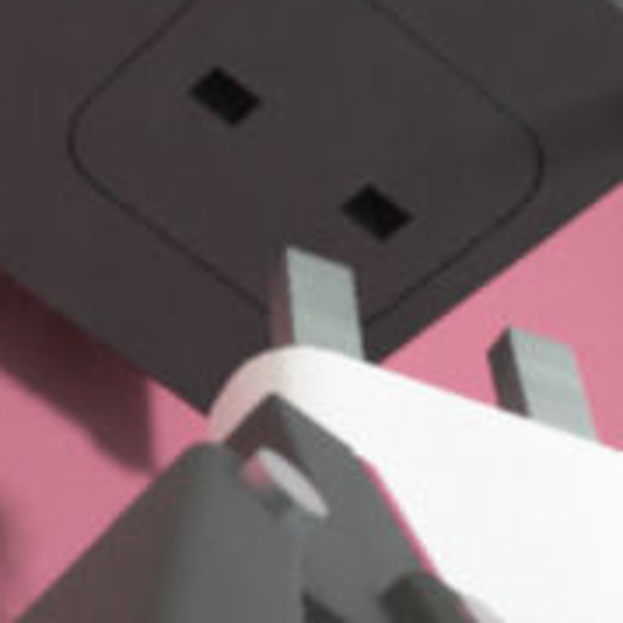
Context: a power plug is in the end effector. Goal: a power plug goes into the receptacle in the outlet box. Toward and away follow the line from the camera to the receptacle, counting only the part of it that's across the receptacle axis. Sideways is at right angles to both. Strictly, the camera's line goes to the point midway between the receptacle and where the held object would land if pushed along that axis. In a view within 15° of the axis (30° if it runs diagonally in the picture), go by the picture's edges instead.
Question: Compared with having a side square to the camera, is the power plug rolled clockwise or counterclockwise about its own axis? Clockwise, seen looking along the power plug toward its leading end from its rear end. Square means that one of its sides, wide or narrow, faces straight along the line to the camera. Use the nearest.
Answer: clockwise
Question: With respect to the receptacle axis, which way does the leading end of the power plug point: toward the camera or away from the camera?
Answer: toward
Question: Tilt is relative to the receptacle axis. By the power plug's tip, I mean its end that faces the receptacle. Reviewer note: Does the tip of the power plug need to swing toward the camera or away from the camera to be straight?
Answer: The tip needs to swing 3° away from the camera.
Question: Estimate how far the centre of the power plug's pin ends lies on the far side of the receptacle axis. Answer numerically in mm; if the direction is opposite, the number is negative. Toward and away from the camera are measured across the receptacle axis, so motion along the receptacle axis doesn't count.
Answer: 4.9
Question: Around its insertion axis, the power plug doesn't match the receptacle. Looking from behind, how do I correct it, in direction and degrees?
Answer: Clockwise by 20°
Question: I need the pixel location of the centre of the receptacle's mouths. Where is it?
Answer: x=301, y=156
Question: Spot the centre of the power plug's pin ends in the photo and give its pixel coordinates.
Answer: x=417, y=307
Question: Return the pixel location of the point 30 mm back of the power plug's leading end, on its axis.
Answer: x=462, y=556
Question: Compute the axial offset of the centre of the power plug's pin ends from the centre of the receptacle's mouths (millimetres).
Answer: 22.7 mm
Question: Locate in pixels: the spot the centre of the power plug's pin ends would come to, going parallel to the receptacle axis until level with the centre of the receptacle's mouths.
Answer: x=377, y=177
